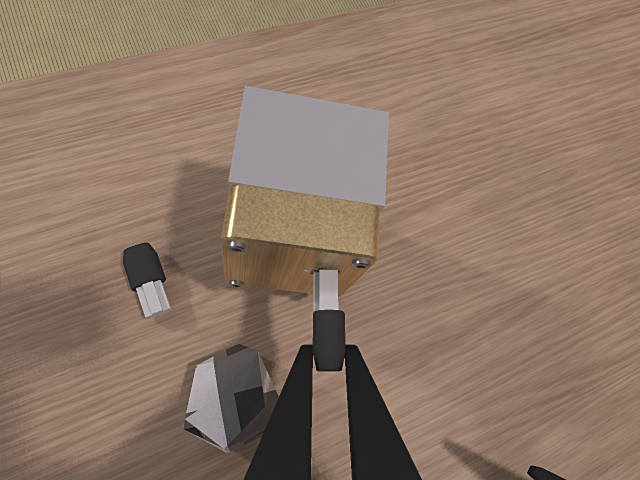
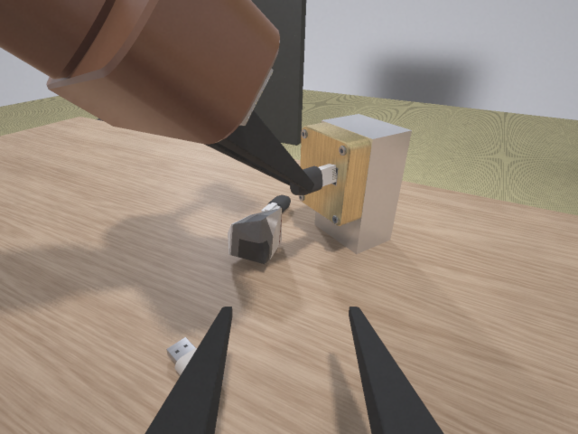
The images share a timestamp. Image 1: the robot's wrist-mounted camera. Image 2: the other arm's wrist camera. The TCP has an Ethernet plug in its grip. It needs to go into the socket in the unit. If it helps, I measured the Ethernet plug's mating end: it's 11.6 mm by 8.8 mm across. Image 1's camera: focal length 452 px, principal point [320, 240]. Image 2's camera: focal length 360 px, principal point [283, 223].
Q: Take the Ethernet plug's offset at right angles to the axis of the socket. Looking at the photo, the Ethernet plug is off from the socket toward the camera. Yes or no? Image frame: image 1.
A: Yes

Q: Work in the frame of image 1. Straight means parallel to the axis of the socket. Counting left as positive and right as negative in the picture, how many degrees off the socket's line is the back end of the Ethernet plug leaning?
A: -5°
